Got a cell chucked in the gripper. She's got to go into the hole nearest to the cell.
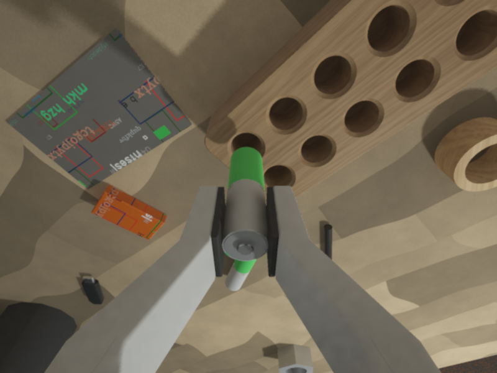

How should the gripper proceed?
It's lined up and straight, so guide it straight in.
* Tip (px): (246, 160)
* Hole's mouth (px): (246, 148)
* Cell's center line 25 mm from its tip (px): (245, 195)
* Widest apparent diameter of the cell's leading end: 32 px
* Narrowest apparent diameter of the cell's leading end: 27 px
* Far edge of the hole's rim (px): (246, 162)
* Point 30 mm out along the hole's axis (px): (245, 185)
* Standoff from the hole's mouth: 0.011 m
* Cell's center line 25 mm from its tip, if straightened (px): (246, 195)
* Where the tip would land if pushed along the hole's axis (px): (246, 148)
